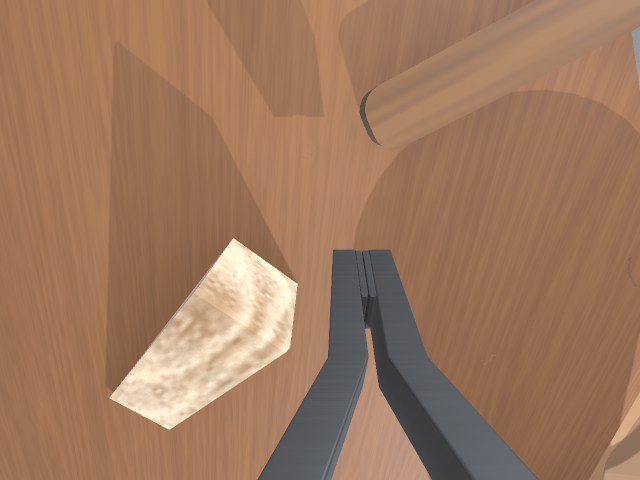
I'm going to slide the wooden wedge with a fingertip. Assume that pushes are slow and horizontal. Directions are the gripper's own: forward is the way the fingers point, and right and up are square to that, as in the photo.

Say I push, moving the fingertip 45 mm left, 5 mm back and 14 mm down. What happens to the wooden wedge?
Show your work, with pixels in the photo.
The push goes from [359, 267] to [197, 316].
In the photo, it goes mostly left.
The center of mass is at [206, 340]. Projected to the push's height, it's at [188, 377].
The push's line passes above the center of mass.
Pushing left, above the center of mass, turns it counterclockwise.
Answer: It slides, and turns counterclockwise by about 15° (seen from above).

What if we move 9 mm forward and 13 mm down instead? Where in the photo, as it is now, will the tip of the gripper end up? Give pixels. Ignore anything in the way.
[353, 274]

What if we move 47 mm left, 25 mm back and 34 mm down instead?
[188, 417]

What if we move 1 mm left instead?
[356, 267]

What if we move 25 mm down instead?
[351, 322]

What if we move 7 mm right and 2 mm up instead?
[388, 261]
